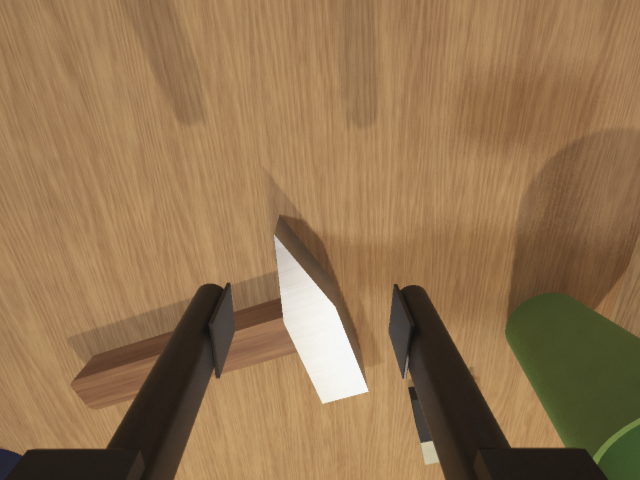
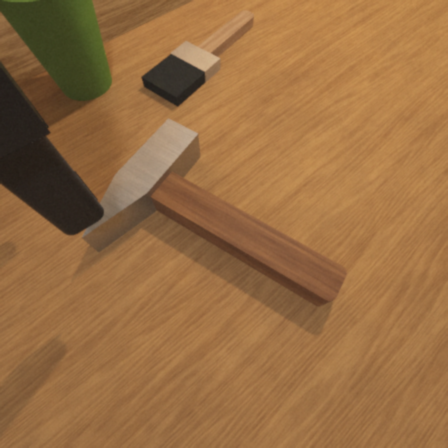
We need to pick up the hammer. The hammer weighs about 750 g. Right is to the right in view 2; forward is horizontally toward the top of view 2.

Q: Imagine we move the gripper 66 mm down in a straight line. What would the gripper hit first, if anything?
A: Nothing
